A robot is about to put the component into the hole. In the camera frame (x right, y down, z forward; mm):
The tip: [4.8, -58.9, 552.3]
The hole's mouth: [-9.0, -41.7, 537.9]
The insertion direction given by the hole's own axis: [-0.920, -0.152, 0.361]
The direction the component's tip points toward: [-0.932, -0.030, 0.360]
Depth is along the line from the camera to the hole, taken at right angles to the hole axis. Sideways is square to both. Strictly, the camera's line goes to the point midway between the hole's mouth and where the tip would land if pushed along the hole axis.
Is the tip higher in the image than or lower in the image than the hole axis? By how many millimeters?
17 mm higher

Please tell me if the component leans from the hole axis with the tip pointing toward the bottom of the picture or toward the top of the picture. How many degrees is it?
7° down

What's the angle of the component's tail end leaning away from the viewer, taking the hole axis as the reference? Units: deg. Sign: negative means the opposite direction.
1

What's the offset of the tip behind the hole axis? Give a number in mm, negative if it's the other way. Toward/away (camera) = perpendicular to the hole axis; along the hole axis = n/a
19
